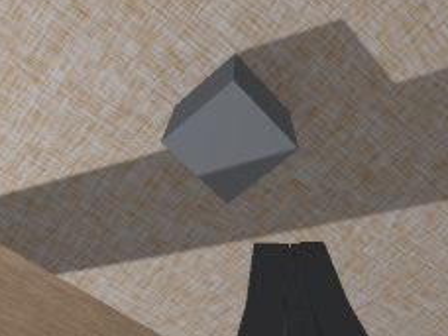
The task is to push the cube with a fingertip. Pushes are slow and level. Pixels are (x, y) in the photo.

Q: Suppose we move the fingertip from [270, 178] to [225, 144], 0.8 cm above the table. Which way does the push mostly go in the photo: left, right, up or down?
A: left

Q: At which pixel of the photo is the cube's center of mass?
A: [231, 125]

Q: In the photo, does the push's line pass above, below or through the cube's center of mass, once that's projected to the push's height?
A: Below it

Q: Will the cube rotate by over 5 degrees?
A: Yes
